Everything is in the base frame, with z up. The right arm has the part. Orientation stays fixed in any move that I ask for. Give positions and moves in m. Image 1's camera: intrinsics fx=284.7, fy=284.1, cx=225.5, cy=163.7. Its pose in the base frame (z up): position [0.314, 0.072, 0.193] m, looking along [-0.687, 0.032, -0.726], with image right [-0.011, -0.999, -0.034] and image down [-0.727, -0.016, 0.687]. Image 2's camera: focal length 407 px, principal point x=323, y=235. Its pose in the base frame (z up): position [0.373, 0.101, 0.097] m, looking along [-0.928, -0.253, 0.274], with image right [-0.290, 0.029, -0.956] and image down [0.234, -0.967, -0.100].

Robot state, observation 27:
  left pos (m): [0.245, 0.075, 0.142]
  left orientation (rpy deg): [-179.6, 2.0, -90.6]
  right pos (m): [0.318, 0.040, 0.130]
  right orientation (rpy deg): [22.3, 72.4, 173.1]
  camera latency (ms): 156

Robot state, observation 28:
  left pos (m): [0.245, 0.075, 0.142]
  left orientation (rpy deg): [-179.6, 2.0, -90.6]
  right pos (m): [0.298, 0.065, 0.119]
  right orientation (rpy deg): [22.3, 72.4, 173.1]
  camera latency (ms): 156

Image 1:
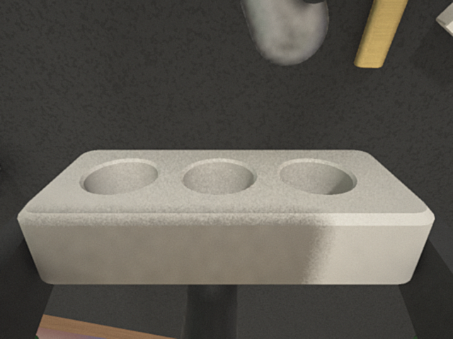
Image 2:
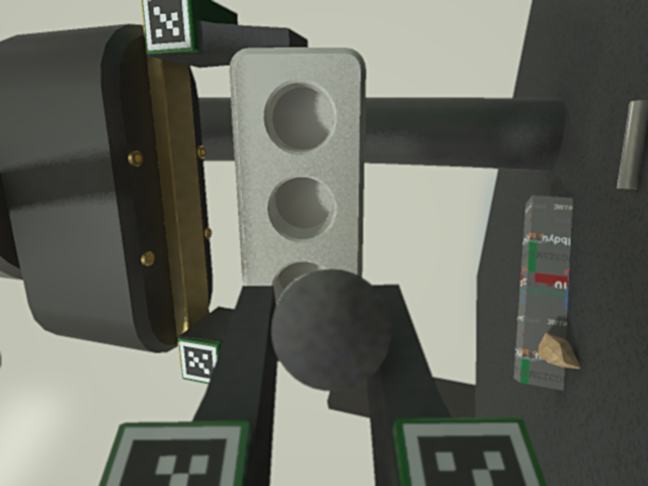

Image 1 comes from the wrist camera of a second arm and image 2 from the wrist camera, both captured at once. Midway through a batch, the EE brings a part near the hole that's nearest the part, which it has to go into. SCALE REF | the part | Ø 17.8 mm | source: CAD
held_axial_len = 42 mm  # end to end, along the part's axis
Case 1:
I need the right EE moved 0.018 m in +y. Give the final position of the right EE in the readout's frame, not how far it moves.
[0.298, 0.083, 0.119]
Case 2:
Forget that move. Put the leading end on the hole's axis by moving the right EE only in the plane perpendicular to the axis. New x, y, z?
[0.299, 0.058, 0.122]
